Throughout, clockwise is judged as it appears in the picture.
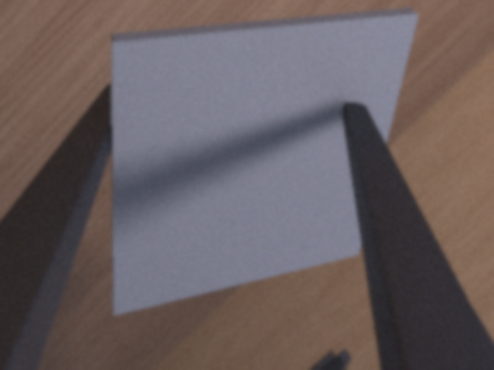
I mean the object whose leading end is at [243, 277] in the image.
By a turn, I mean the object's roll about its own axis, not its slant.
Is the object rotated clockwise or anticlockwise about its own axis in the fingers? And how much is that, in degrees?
anticlockwise, 19 deg
